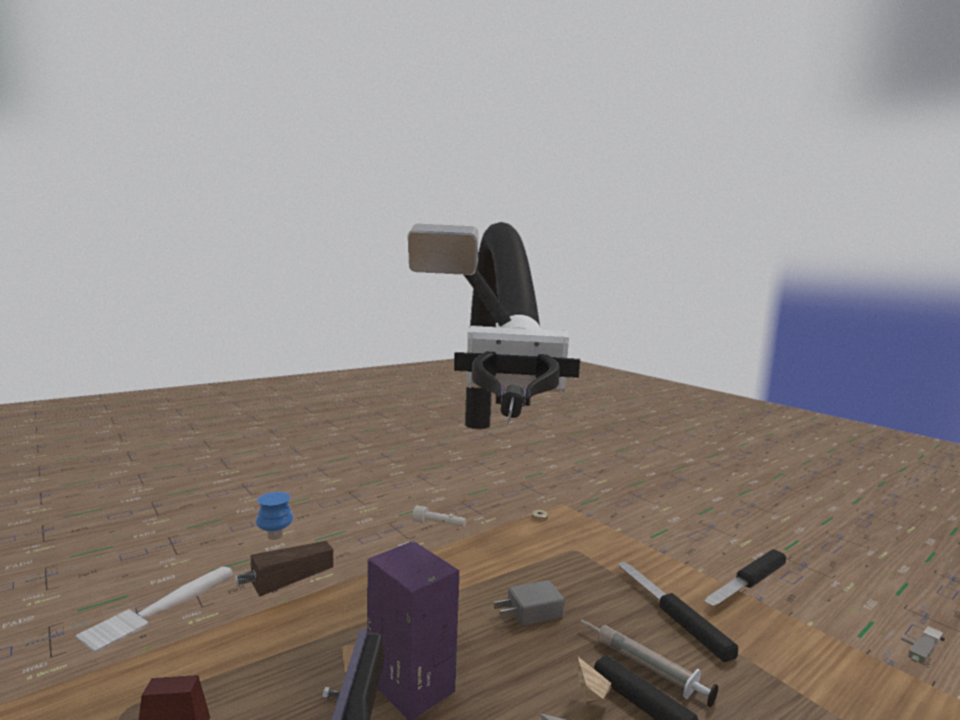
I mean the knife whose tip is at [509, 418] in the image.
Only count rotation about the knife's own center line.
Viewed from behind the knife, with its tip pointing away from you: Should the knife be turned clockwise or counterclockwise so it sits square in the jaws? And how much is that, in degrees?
8 deg clockwise
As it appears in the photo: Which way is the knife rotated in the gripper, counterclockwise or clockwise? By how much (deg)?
8 deg clockwise
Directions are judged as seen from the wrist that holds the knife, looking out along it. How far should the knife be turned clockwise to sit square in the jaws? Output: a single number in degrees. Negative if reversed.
8
